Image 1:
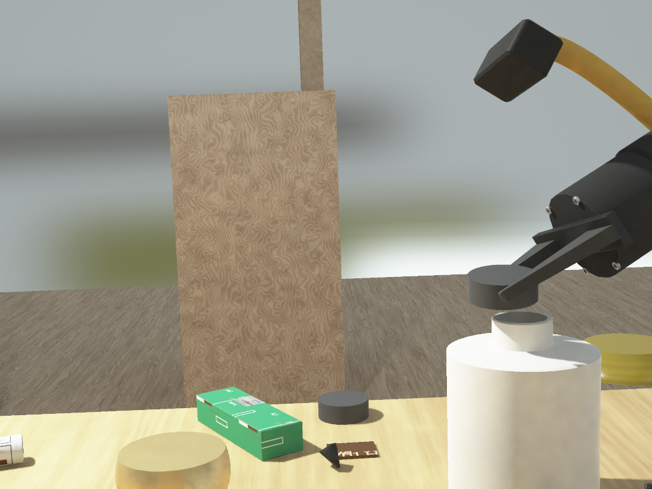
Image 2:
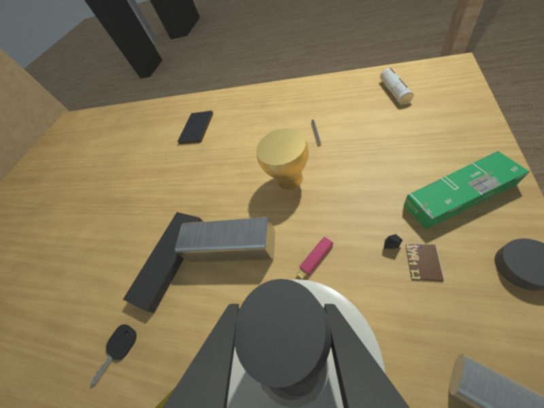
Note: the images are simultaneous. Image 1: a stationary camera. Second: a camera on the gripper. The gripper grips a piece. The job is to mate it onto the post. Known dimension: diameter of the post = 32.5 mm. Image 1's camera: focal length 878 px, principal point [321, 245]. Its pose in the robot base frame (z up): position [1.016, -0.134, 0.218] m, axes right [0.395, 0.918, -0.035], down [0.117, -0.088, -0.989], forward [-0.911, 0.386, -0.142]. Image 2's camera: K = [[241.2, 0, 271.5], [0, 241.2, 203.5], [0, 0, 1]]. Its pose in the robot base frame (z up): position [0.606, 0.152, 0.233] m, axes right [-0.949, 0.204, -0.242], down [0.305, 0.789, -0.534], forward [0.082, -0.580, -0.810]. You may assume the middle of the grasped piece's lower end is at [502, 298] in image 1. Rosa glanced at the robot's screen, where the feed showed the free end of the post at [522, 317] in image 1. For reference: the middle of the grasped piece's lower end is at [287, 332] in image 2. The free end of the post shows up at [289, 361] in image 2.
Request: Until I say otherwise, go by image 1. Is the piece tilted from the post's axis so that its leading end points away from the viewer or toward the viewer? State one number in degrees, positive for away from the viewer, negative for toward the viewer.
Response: 7
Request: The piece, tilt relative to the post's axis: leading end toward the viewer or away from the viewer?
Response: away
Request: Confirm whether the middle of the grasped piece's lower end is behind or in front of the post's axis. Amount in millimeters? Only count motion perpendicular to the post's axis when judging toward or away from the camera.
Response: 3 mm in front
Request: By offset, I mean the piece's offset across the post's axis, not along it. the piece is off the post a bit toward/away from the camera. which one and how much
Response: toward, 3 mm
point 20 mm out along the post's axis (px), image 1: [522, 281]
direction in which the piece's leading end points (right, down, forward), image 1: [0.06, 0.96, 0.26]
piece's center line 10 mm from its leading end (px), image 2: [280, 328]
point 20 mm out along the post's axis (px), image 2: [280, 361]
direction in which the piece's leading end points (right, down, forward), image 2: [0.35, 0.56, 0.75]
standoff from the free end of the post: 11 mm
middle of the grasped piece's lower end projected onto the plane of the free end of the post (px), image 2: [292, 334]
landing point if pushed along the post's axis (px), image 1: [502, 318]
